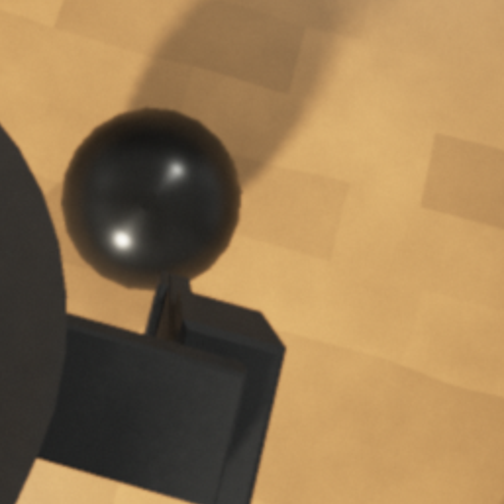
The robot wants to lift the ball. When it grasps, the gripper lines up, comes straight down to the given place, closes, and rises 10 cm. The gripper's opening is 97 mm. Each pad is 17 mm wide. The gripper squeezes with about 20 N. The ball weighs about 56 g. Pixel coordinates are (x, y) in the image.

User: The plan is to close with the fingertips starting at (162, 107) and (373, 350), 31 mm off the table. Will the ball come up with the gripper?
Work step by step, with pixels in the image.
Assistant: Way in: a finger hits the ball at (140, 119).
Answer: No.
